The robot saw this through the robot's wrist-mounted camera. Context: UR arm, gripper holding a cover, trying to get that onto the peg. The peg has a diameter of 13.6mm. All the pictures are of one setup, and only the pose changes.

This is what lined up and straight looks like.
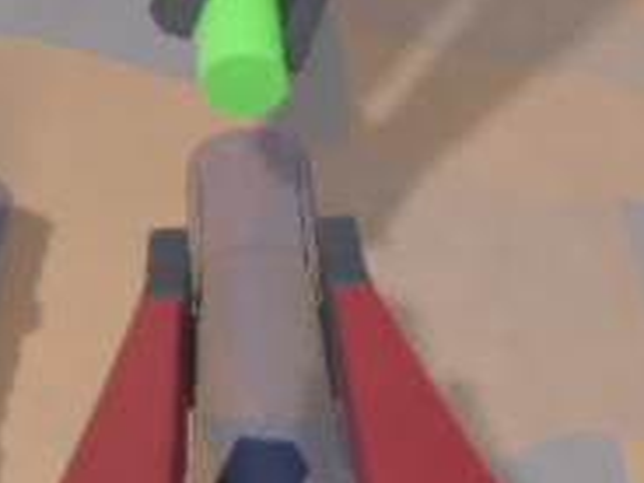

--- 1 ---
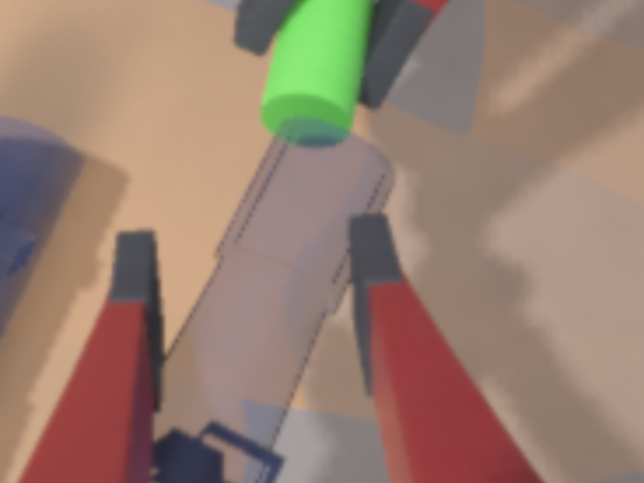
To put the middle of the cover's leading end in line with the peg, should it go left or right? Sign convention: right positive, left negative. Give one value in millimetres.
-5.4

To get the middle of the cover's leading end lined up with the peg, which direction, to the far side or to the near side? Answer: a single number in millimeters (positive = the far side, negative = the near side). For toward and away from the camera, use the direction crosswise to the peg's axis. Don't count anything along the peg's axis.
0.9

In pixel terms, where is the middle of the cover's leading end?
[337, 153]

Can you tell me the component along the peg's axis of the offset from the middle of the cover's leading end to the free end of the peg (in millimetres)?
5.1

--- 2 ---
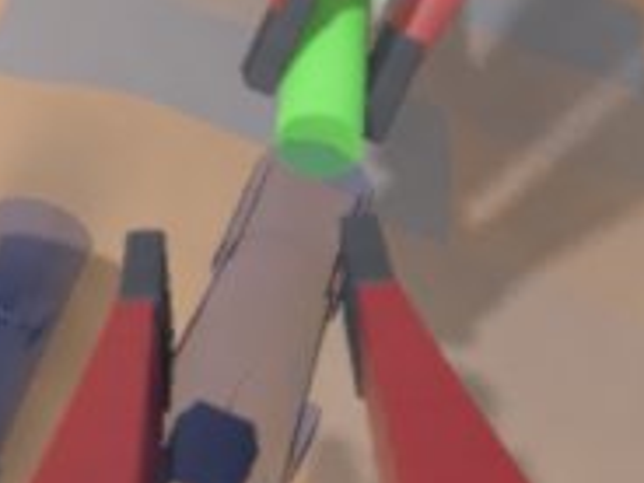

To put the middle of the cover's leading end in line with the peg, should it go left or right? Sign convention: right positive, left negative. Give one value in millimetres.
0.3

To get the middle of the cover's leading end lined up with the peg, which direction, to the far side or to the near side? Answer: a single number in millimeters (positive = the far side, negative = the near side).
2.4

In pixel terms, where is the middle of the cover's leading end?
[312, 189]

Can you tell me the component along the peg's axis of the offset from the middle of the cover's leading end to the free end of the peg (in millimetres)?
12.3

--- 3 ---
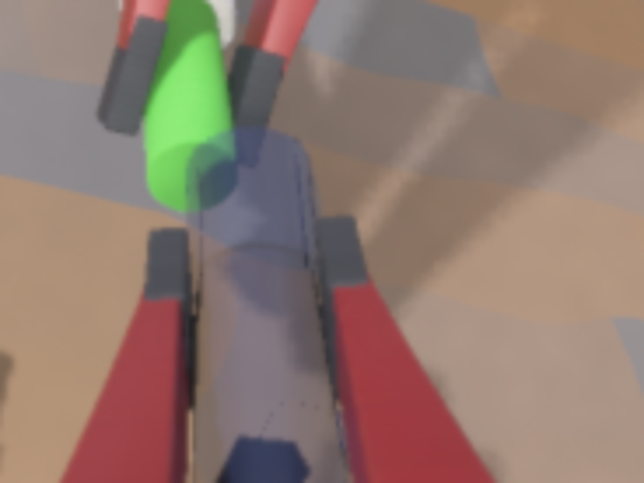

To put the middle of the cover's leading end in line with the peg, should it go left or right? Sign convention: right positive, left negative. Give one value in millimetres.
-8.2

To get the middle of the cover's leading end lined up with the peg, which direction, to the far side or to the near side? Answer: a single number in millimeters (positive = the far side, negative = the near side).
2.3

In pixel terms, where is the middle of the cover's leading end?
[248, 168]

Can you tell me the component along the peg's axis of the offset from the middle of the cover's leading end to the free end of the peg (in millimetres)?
2.2

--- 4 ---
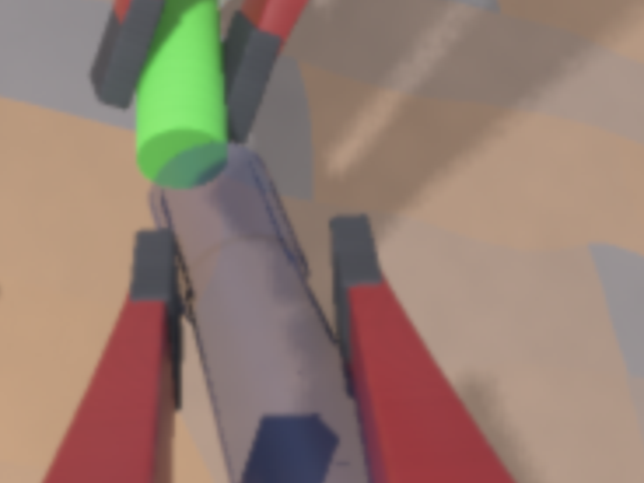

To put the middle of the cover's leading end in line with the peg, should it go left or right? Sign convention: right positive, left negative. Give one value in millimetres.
-3.9

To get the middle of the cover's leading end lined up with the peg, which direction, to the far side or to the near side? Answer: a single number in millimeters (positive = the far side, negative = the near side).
-1.8

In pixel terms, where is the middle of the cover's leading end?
[209, 191]

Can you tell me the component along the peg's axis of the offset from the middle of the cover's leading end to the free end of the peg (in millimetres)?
5.0

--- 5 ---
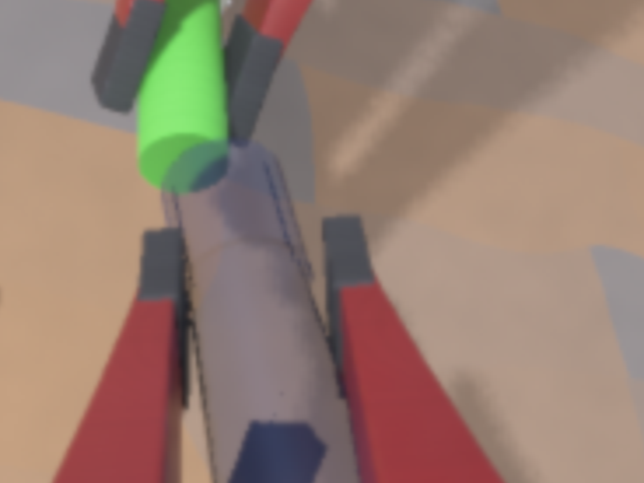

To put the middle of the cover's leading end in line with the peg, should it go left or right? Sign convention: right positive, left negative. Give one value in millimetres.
-5.5

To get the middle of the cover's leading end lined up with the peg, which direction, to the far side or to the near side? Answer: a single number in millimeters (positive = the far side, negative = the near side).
-0.6

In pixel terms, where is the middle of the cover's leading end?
[221, 185]

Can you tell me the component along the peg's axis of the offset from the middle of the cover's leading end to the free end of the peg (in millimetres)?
4.0
